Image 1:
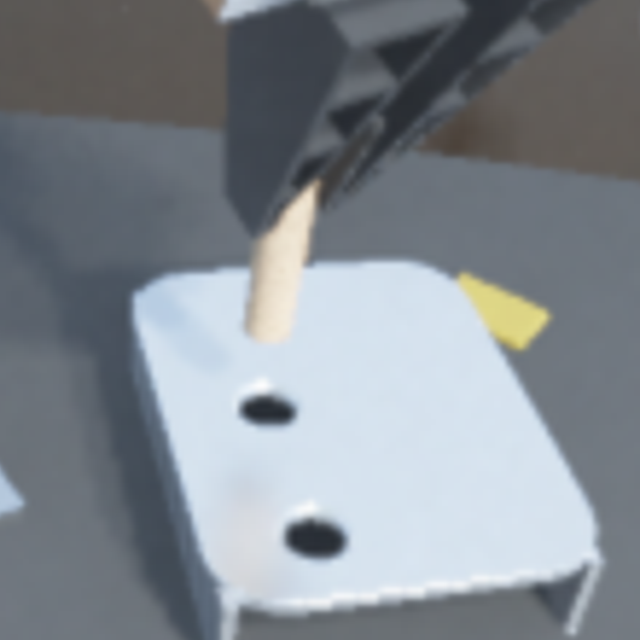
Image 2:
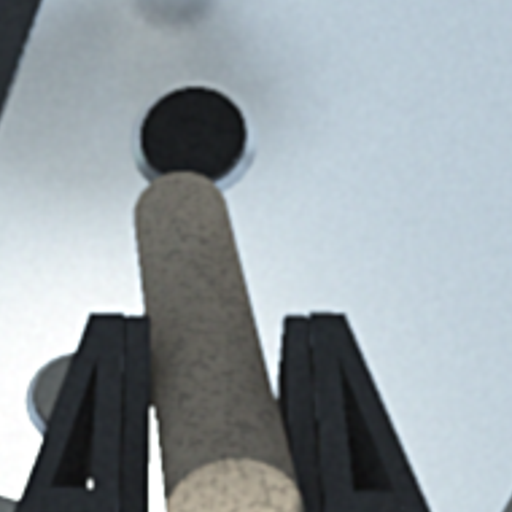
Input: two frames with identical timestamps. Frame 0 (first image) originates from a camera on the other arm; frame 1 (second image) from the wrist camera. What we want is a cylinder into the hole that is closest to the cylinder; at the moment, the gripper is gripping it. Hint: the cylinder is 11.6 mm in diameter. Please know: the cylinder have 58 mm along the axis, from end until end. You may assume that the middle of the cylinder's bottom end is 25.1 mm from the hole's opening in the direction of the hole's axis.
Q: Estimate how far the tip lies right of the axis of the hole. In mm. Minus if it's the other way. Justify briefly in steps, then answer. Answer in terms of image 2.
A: Tip at (180, 215), hole at (194, 141)
Gap along the axis ≈ 25.1 mm
Pushed straight in, it lands at (168, 143)
Its miss has a component of 26.2 px left
Scale that way ≈ 7.24 px/mm
Offset = 26.2 / 7.24 = 3.6 mm
So: -3.6
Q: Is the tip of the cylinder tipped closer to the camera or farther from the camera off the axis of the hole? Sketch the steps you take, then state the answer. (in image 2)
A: If it were straight, the cylinder would be seen about 24° from end-on
It's seen about 26° from end-on
Its back end leans 26 - 24 = 2° farther from the camera, so its tip points closer to the camera
So: Closer
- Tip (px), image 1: (266, 328)
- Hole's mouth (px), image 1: (268, 405)
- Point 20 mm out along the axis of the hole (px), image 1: (276, 340)
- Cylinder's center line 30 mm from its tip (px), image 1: (283, 222)
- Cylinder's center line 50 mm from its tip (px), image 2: (223, 460)
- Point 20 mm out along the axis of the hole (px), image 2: (207, 197)
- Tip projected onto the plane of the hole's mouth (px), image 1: (256, 410)
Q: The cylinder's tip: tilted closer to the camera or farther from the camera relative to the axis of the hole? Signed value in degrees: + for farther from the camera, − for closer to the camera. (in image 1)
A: 1
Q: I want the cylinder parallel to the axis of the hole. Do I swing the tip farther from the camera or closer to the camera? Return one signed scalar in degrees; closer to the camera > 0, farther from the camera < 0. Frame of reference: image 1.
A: 1
